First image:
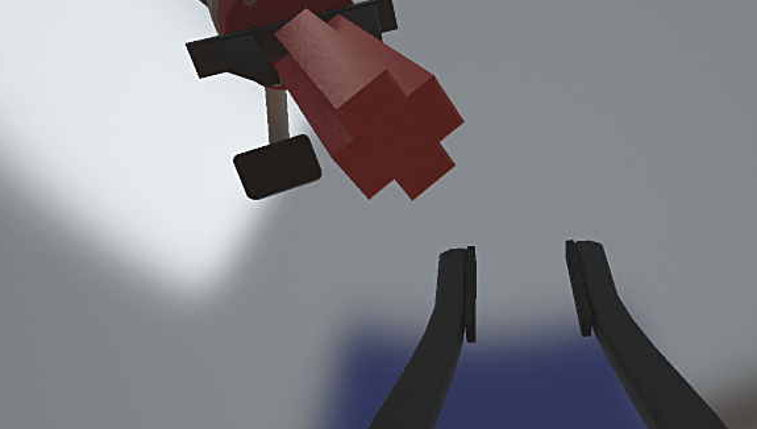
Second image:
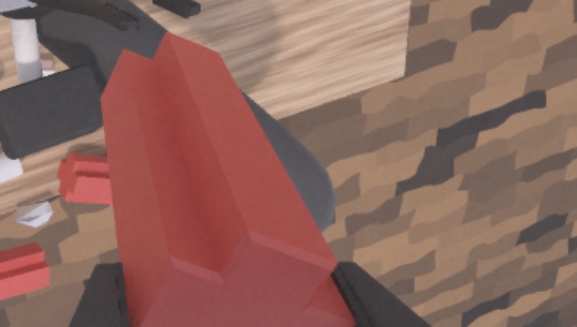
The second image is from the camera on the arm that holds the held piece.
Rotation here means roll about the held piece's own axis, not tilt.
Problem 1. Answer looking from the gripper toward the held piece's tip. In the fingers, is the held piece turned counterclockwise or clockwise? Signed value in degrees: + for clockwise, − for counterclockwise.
23
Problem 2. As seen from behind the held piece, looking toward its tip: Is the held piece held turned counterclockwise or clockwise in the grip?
clockwise
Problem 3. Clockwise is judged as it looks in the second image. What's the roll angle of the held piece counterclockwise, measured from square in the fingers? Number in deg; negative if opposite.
-23
